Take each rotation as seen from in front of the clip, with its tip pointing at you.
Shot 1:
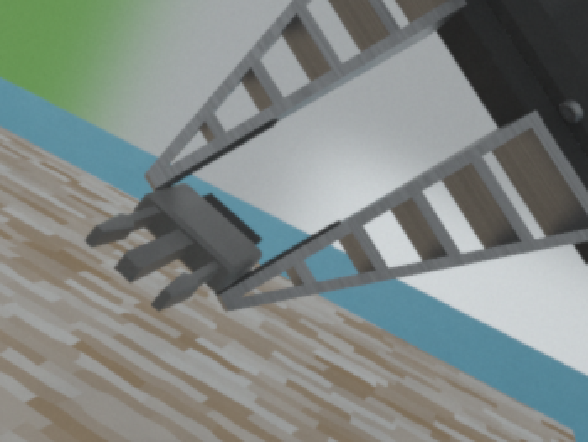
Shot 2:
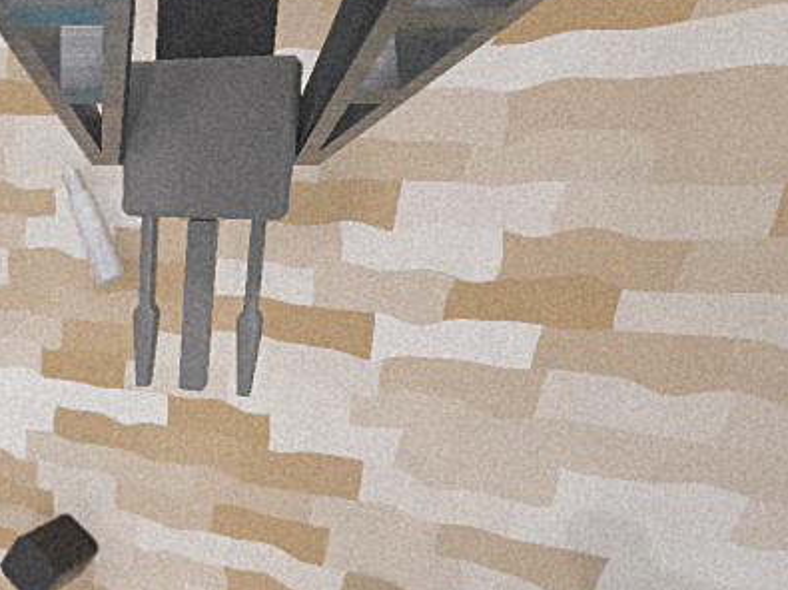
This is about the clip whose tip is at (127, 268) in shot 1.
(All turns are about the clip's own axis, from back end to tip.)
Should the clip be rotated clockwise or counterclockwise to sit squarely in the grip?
clockwise
